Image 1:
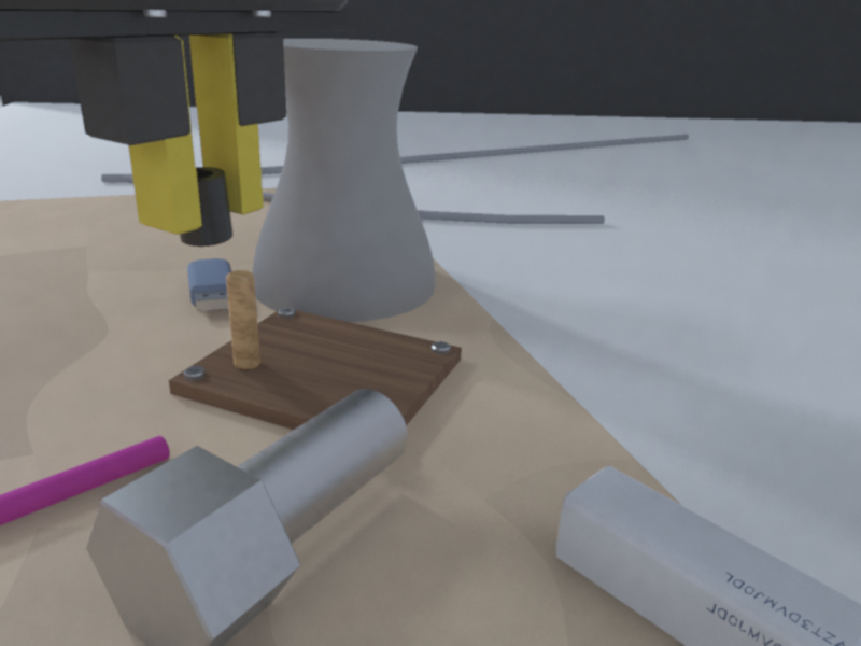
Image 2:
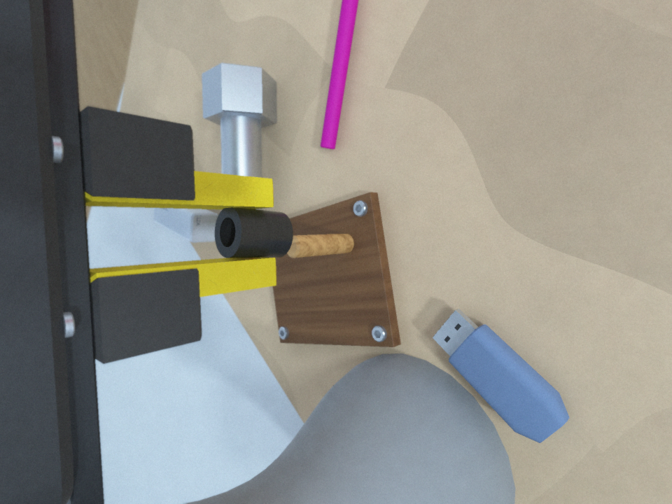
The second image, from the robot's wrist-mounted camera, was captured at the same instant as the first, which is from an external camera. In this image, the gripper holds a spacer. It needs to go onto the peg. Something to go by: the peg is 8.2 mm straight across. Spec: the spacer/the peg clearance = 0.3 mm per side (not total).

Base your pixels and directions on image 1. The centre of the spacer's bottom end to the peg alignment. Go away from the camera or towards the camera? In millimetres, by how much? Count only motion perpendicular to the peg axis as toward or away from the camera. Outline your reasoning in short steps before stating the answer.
Image 1: leading end at [207, 237], peg at [239, 273]
Image 2: leading end at [279, 234], peg at [290, 246]
Let g be the gap along the axis, d the offset away from image 1's camera, and s the offset to the right in image 1
s ≈ -8.4 mm
In image 1 it looks 11.2 mm out along the axis: 0.93 g + 0.36 d + 0.01 s = 11.2
In image 2 it looks 3.5 mm out along the axis: 0.77 g - 0.46 d + 0.45 s = 3.5
Solving: g = 11.1 mm, d = 2.7 mm
So: towards, 2.7 mm

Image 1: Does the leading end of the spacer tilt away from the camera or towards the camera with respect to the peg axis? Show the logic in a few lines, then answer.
If it were straight, the spacer would be seen about 72° from end-on
It's seen about 69° from end-on
Its rear end leans 72 - 69 = 3° towards the camera, so its leading end points away from the camera
So: away

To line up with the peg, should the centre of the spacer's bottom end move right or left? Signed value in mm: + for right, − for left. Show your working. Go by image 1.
Leading end at [207, 237], peg at [239, 273]
Gap along the axis ≈ 11.0 mm
Pushed straight on, it lands at [210, 272]
Its miss has a component of 29.1 px left
Scale that way ≈ 3.46 px/mm
Offset = 29.1 / 3.46 = 8.4 mm
So: 8.4

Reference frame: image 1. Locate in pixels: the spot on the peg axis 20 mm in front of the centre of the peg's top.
[234, 208]

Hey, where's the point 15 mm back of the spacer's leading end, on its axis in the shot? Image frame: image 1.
[199, 187]

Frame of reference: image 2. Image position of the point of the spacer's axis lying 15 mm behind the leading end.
[239, 232]

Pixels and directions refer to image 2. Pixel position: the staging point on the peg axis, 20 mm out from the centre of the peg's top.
[243, 249]

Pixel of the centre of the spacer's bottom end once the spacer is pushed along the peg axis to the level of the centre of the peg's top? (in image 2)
[304, 234]

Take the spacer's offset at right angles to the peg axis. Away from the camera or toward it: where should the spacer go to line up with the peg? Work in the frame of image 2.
Away from it

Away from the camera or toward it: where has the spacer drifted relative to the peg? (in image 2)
Toward it
